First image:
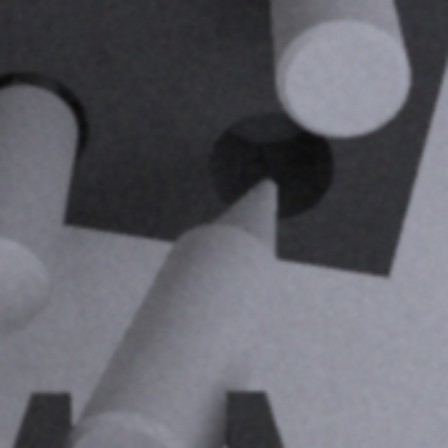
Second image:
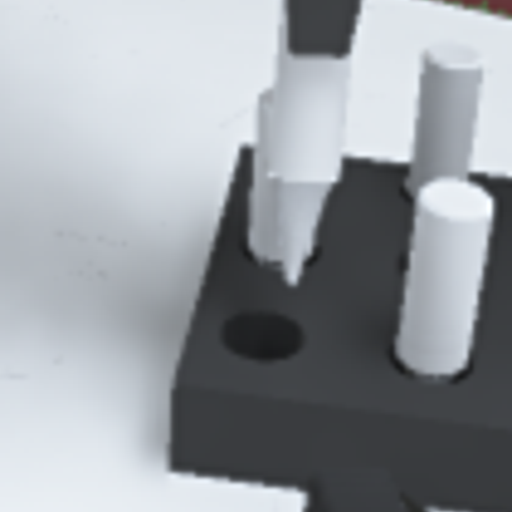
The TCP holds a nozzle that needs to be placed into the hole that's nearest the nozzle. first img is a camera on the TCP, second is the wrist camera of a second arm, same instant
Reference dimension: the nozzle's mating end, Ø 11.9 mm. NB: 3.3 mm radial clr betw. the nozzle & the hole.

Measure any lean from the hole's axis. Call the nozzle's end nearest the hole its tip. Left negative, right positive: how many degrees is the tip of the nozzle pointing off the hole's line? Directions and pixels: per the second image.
-2°
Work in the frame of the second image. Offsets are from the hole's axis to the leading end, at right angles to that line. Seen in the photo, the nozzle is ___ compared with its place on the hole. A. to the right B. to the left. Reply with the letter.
A
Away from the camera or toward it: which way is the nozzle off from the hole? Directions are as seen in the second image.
away
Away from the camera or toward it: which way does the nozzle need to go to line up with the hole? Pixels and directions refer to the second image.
toward
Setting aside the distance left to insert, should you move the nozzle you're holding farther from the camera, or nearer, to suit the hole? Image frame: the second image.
Nearer
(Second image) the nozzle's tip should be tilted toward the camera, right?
no
